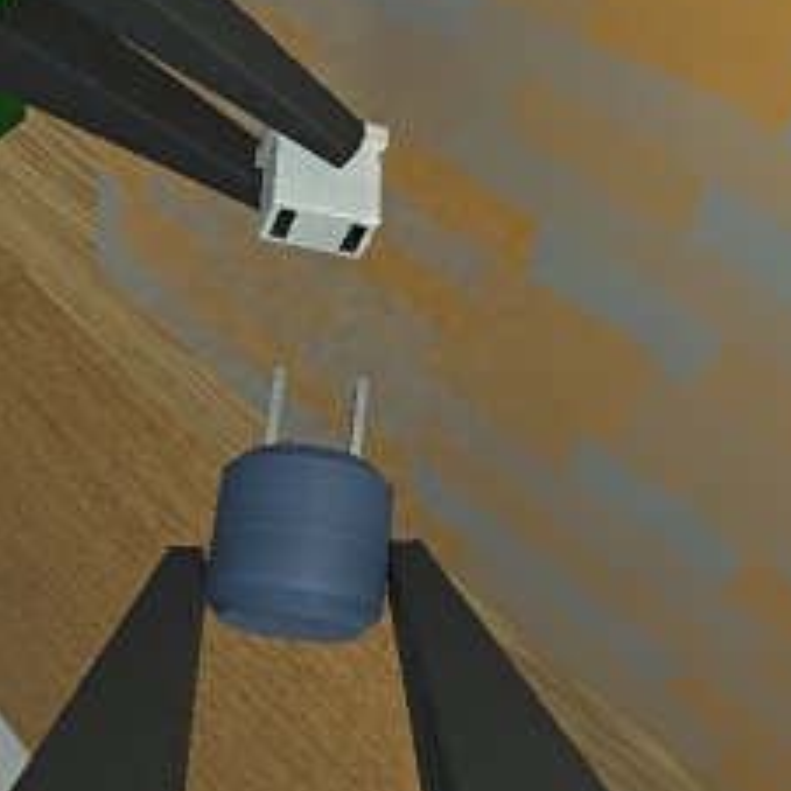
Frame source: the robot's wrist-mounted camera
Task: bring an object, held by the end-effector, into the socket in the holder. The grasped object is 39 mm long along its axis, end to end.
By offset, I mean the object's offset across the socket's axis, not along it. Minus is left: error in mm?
1.2 mm

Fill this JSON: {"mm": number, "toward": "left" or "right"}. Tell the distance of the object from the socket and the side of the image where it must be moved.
{"mm": 1.2, "toward": "left"}

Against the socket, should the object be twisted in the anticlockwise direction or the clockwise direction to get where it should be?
clockwise

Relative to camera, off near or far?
Far

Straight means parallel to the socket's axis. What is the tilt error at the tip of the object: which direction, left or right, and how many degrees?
Right, 5°

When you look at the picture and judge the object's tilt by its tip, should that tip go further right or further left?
The tip should go further left.

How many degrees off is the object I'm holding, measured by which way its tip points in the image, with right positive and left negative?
5°

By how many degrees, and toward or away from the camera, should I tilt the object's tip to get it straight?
4 degrees, away from the camera.
